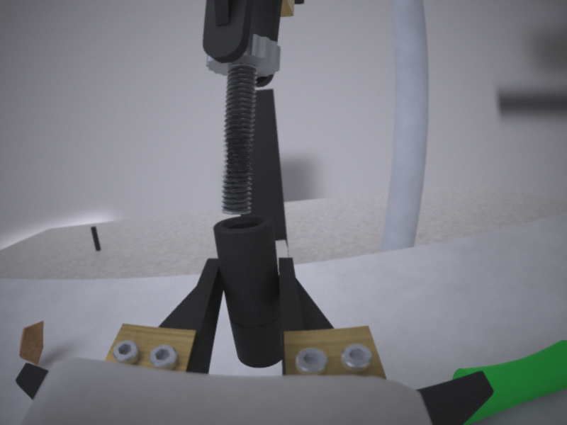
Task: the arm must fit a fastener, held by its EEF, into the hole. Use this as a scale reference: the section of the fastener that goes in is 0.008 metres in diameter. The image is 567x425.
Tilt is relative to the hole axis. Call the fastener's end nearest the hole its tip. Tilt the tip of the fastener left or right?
Right

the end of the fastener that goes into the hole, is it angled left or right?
left

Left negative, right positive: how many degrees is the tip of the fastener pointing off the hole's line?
-8°

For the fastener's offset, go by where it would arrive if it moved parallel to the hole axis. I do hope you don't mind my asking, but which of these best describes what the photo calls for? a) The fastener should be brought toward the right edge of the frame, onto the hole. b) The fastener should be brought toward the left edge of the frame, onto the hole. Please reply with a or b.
a

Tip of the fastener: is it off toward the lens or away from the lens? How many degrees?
Toward the lens, 2°
